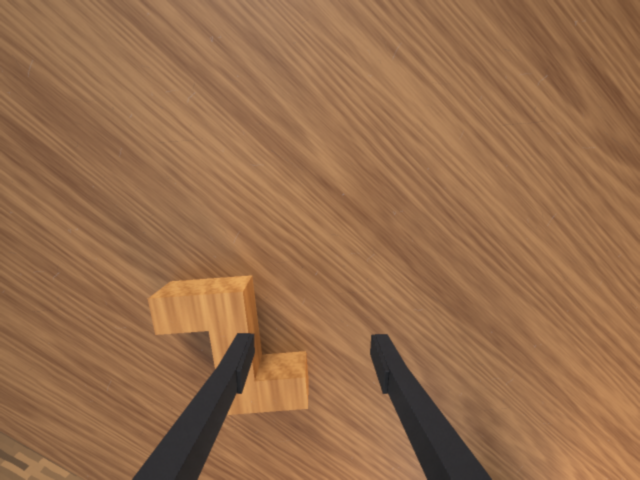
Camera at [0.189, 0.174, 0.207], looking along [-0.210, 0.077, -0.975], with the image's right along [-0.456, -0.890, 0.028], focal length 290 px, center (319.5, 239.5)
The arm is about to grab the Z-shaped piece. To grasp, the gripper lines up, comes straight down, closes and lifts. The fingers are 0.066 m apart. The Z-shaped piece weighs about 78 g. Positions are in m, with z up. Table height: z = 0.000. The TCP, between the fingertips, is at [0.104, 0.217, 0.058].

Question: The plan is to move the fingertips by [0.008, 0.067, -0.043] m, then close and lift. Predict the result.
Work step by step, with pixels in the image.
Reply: Open fingertips: [179, 339] and [271, 340]
Their height above the table: 0.015 m
Way in: clear.
The fingers overlap it by 0.015 m from their tips.
Width at the pads: 0.026 m
Once gripped, the pads press on it head-on.
Weight: about 78 g
Center of mass: [237, 343], 0.003 m horizontally from the middle of where it's gripped
The pads can hold that.
Answer: It's held firmly, and lifts cleanly.

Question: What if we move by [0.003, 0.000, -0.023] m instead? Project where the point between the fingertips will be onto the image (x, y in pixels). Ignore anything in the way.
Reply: [310, 319]

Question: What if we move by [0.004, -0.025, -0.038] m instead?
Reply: [342, 292]

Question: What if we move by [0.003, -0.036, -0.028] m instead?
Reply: [359, 293]

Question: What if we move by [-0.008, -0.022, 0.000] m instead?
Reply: [353, 339]

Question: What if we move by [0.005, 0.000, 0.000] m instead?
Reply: [308, 336]

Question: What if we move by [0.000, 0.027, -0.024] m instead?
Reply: [276, 339]

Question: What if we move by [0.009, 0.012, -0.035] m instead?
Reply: [291, 311]

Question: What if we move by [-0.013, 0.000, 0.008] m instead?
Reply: [323, 370]
